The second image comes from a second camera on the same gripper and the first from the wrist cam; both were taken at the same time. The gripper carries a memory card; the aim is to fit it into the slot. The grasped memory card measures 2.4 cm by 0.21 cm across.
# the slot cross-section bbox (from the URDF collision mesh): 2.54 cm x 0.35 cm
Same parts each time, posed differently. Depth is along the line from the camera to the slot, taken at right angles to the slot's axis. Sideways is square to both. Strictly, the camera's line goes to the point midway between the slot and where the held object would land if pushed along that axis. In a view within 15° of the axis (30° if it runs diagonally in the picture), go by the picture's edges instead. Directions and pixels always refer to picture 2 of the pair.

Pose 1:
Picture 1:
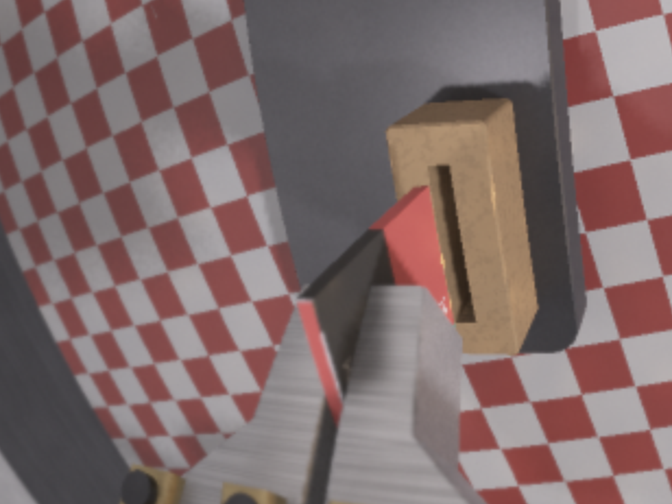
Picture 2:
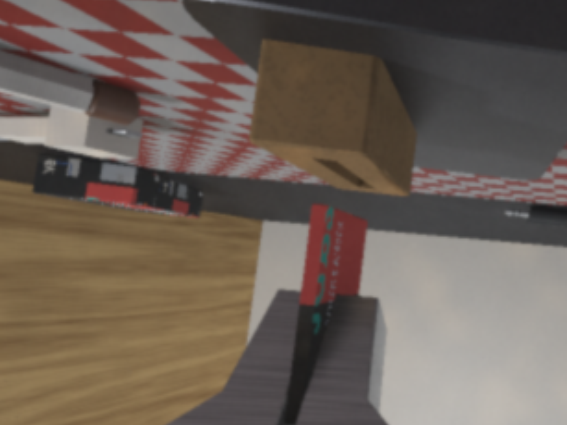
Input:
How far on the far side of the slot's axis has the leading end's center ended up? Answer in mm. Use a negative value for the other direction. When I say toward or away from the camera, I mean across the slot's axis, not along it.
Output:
0.0
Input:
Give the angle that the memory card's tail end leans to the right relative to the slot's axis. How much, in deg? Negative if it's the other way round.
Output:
0
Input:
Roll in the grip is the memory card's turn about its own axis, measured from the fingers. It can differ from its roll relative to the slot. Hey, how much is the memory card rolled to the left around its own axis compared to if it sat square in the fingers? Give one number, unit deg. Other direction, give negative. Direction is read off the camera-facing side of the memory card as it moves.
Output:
0
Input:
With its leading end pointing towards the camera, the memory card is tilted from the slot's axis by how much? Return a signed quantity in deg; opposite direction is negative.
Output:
0
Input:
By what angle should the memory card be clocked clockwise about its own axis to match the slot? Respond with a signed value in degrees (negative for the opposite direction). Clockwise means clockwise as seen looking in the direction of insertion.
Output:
0
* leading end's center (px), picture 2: (344, 213)
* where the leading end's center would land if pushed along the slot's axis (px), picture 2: (348, 176)
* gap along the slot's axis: 6.5 mm

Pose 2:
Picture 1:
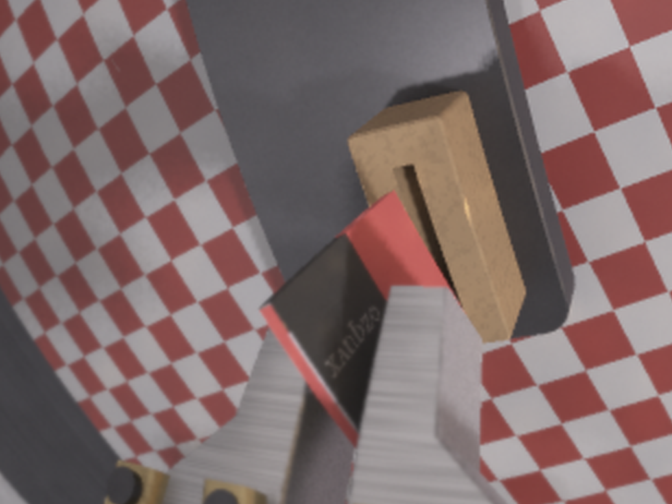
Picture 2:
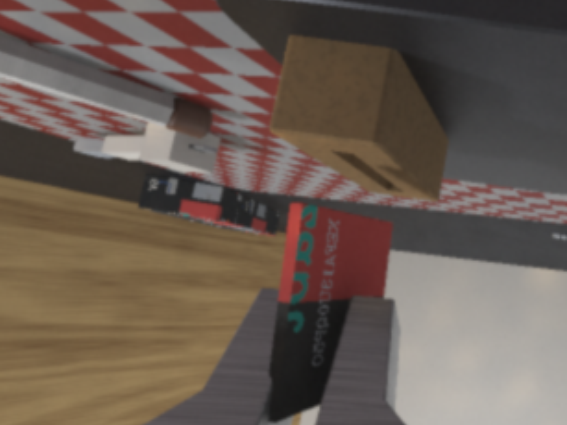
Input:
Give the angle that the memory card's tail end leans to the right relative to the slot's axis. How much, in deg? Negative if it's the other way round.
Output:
3
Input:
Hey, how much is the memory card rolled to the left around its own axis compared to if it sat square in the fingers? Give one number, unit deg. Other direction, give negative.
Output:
21
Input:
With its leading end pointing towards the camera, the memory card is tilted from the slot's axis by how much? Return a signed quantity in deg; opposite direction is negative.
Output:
2
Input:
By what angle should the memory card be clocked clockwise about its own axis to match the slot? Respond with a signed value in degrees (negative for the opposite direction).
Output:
13
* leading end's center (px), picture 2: (349, 213)
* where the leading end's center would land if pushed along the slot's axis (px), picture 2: (357, 172)
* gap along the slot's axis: 7.4 mm

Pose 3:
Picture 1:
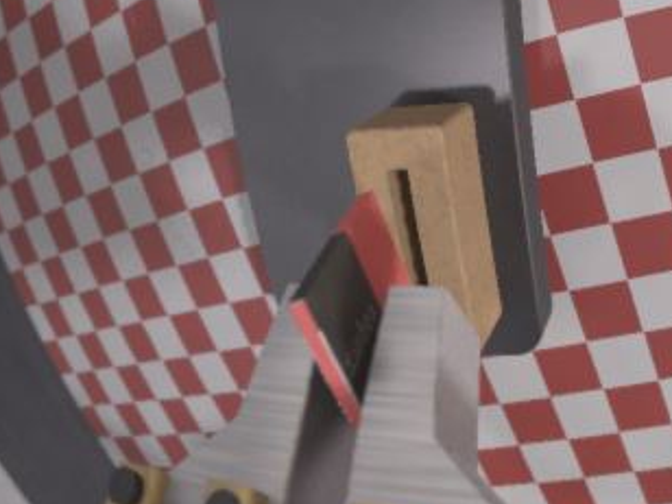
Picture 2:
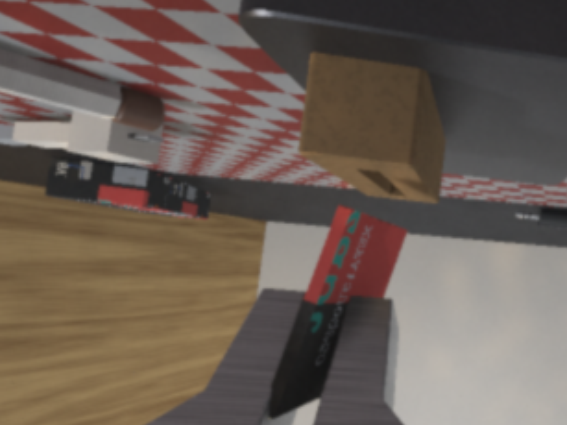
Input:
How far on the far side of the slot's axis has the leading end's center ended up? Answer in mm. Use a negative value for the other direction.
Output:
0.2
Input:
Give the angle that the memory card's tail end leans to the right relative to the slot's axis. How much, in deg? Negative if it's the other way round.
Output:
-13
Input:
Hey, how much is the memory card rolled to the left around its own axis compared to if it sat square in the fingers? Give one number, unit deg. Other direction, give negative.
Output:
11
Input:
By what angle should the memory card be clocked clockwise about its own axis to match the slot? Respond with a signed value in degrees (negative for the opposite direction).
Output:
11
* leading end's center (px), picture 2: (378, 219)
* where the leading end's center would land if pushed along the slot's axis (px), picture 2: (382, 184)
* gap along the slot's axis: 6.1 mm

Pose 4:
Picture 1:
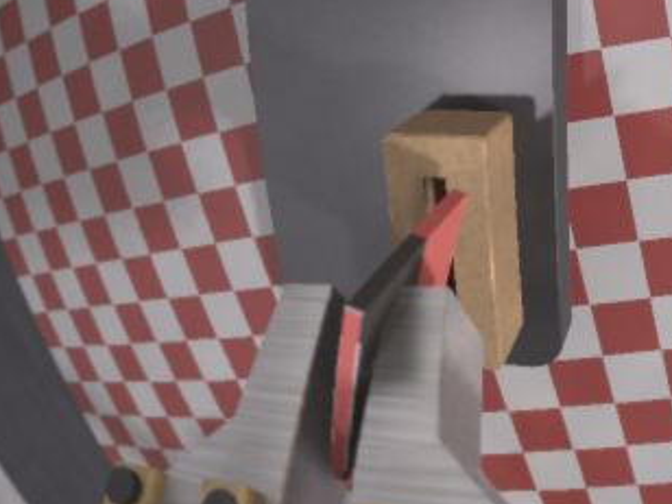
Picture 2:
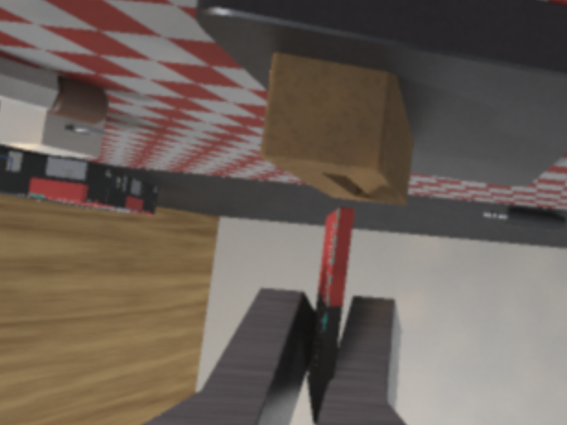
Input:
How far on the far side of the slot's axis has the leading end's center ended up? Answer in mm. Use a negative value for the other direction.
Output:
1.5
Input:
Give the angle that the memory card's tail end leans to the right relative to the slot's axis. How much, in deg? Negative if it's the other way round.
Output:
0
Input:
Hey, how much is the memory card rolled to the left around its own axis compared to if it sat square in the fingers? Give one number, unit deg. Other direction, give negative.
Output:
-22
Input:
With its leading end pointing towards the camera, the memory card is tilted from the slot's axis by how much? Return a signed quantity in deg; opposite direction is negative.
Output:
0
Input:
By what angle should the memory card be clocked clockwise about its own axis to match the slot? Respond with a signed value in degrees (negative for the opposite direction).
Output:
-18
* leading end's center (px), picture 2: (339, 212)
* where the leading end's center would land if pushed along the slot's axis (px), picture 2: (342, 187)
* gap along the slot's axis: 4.4 mm

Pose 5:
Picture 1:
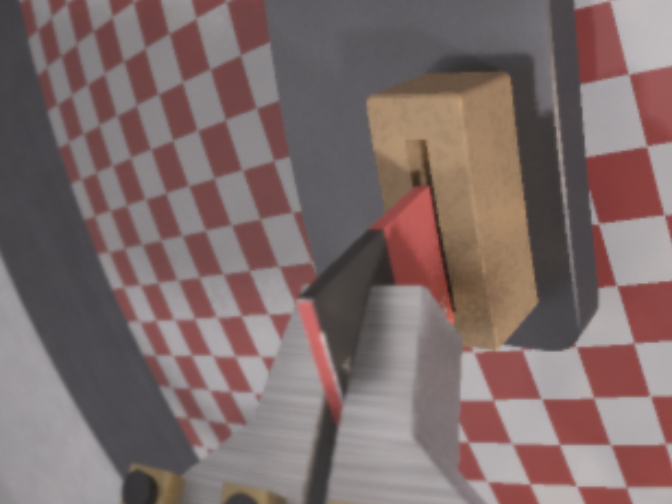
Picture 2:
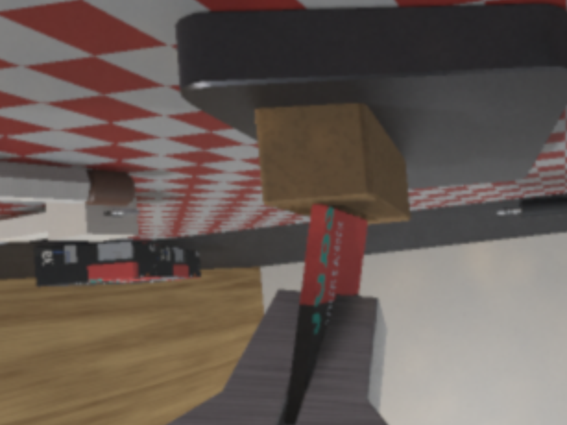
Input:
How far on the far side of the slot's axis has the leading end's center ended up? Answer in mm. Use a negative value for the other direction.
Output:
-5.3
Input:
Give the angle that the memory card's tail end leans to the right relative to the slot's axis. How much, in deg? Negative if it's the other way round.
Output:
-11
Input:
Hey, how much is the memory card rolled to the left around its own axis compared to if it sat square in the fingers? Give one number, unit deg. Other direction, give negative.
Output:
0
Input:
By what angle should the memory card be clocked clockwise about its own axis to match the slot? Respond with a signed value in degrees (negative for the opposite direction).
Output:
0
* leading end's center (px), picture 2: (344, 213)
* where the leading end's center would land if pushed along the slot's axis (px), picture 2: (344, 211)
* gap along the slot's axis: 0.4 mm

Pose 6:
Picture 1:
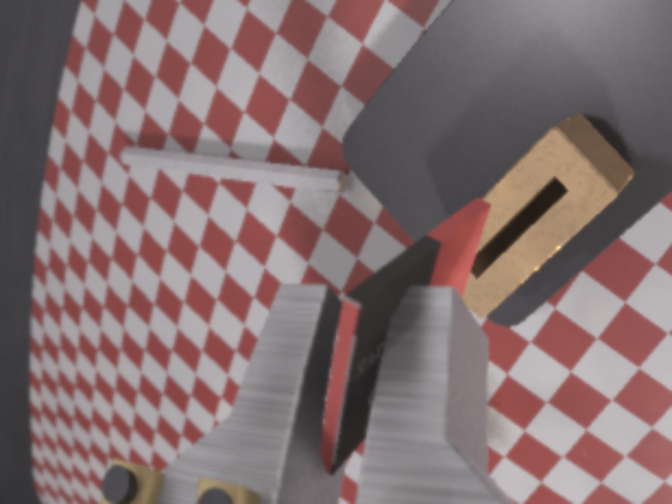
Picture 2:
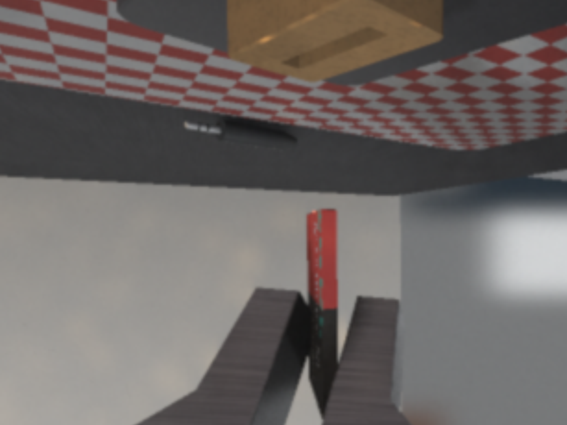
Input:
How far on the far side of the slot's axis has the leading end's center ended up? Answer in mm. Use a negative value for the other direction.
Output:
3.1
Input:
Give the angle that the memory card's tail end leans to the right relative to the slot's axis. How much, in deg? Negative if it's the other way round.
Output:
0
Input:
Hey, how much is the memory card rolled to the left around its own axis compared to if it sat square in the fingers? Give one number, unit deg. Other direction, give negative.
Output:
-25
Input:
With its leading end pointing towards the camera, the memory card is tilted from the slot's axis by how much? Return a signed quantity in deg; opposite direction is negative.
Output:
0
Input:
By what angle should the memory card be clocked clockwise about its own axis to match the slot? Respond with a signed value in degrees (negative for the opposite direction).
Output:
24
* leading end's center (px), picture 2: (319, 211)
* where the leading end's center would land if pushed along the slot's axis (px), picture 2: (317, 54)
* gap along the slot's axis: 26.3 mm
